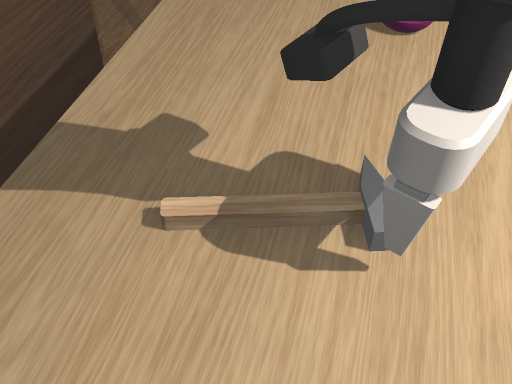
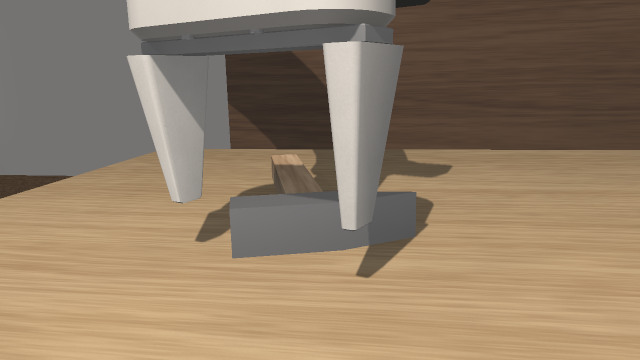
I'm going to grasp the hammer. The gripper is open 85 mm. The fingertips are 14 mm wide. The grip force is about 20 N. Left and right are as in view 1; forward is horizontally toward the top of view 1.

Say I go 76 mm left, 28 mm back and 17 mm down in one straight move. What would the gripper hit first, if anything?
The hammer
